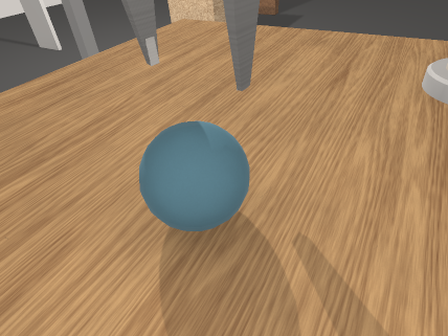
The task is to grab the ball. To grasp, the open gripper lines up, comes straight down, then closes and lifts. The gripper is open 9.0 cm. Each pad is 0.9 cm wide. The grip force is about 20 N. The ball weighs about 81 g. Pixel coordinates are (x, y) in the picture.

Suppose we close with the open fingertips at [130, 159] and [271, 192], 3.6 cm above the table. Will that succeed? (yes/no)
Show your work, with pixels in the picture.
Way in: clear.
The fingers overlap it by 2.8 cm from their tips.
Width at the pads: 6.1 cm
Once gripped, the pads press on it about 10° from head-on.
Weight: about 81 g
Center of mass: [195, 175], 0.4 cm horizontally from the middle of where it's gripped
The pads can hold that.
Answer: yes
